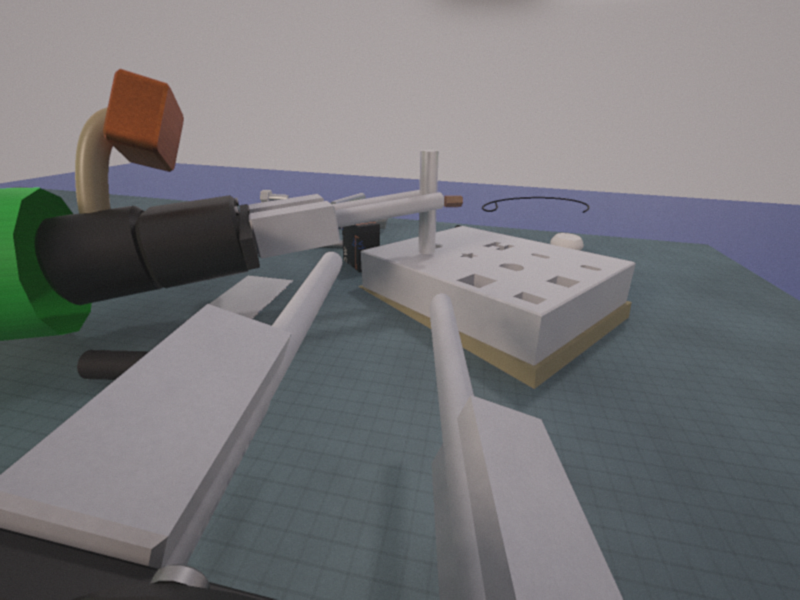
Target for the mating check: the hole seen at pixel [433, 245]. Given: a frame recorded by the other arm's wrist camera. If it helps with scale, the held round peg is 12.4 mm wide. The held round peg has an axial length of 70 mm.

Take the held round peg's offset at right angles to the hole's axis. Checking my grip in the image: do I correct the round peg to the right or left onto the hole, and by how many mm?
Right, 5 mm
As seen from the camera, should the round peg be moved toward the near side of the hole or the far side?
far
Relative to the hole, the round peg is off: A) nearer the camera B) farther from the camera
A
